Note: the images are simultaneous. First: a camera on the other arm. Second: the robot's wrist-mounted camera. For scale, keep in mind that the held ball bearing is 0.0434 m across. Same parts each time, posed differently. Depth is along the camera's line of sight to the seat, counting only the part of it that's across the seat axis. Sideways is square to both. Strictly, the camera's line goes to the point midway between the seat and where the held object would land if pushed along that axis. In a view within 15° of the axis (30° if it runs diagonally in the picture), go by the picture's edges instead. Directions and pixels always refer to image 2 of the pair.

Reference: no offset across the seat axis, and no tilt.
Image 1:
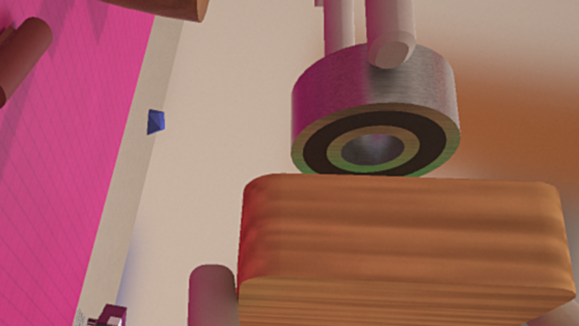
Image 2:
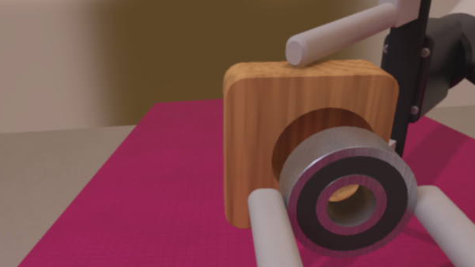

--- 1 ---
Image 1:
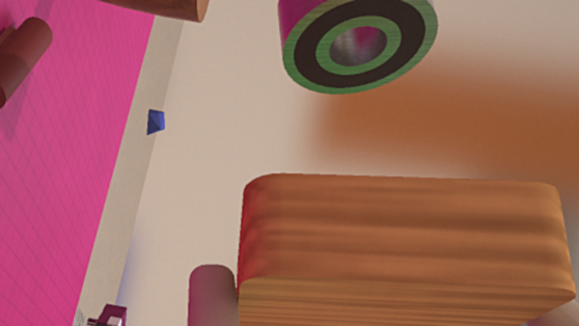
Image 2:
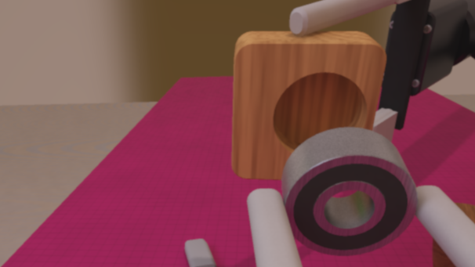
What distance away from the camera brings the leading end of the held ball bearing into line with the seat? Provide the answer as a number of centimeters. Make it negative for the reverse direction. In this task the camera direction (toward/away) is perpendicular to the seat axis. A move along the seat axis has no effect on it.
-0.2

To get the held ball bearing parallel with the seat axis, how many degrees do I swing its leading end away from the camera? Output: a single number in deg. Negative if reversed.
+4
